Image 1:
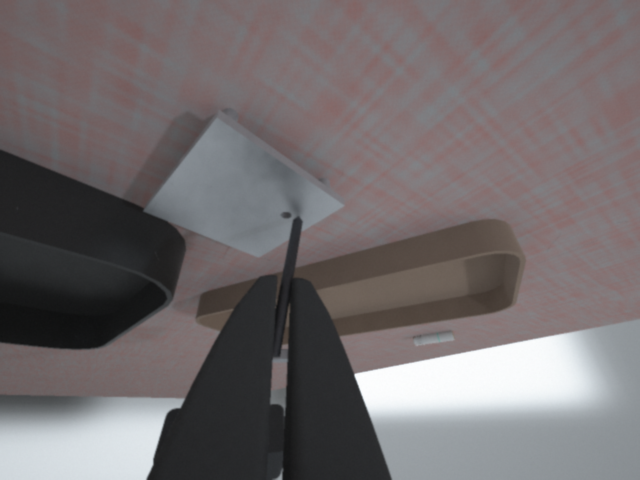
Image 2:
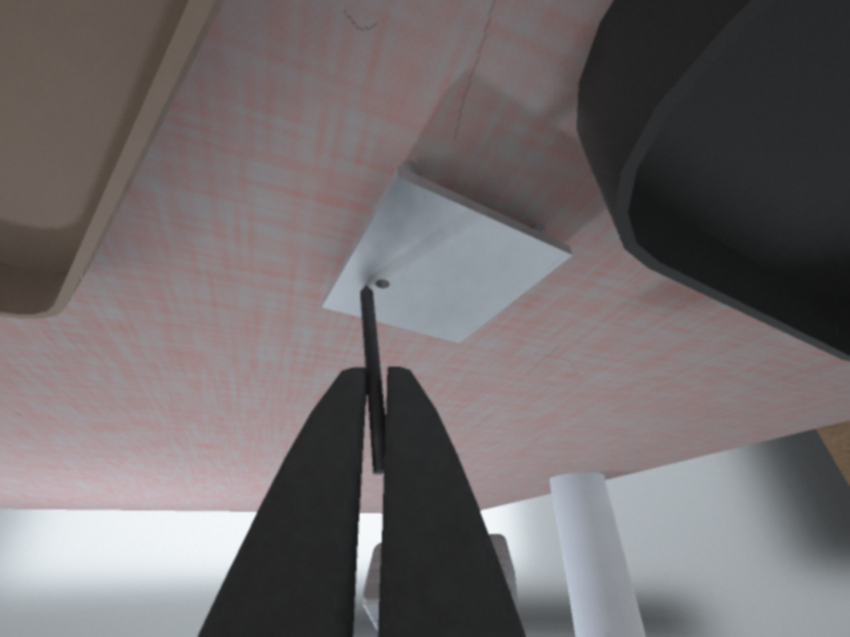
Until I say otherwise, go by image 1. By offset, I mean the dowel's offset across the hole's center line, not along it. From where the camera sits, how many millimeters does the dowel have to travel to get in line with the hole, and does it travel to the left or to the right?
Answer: 5.1 mm, to the left
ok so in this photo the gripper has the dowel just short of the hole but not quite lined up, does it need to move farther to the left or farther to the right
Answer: farther to the left
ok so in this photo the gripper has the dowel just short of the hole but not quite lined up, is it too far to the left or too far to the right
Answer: too far to the right
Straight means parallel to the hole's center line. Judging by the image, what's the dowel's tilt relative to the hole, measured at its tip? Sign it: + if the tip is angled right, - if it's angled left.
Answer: 7°
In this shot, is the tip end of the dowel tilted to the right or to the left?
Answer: It's tilted to the right.
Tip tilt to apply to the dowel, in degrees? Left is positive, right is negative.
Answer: +7°
